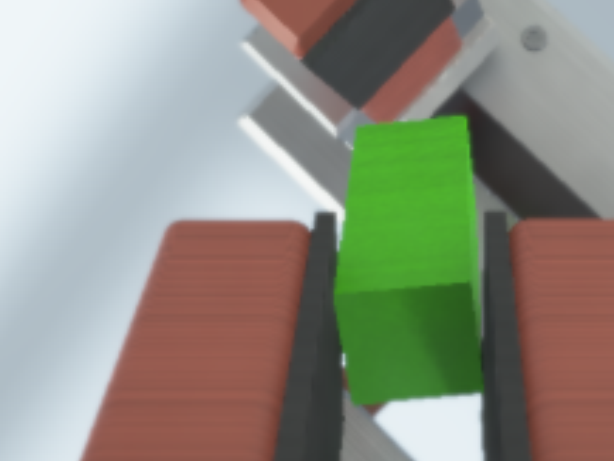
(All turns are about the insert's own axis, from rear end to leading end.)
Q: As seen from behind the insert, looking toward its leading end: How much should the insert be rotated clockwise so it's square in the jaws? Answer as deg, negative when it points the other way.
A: +6
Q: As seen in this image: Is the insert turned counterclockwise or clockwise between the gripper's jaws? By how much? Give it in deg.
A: counterclockwise, 6°
